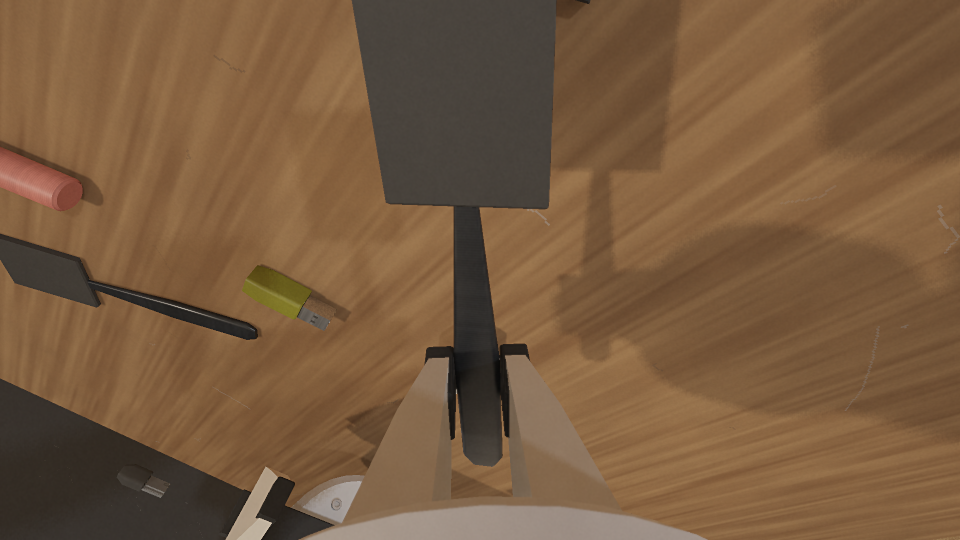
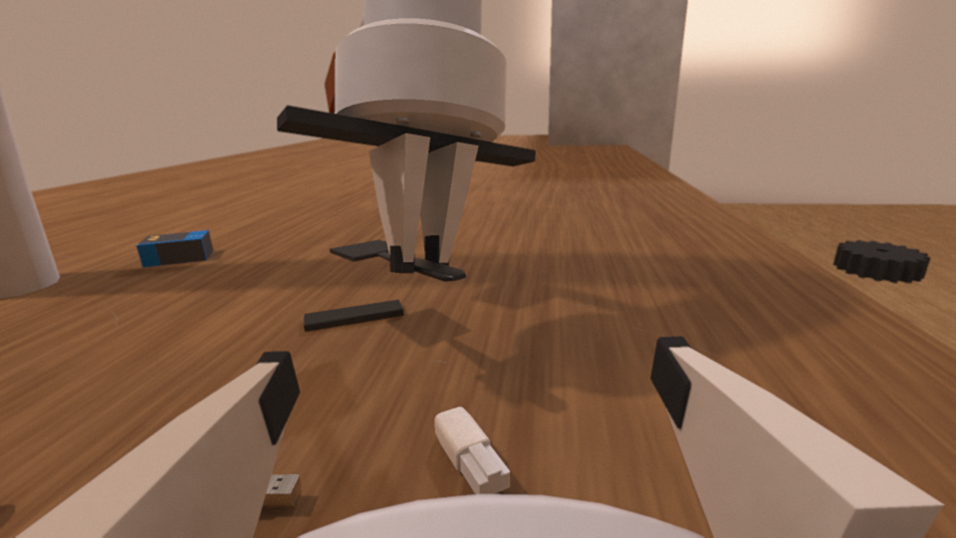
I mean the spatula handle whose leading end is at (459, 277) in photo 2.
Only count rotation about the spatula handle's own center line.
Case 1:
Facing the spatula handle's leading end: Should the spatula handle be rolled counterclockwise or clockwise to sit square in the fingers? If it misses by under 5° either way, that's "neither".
Clockwise
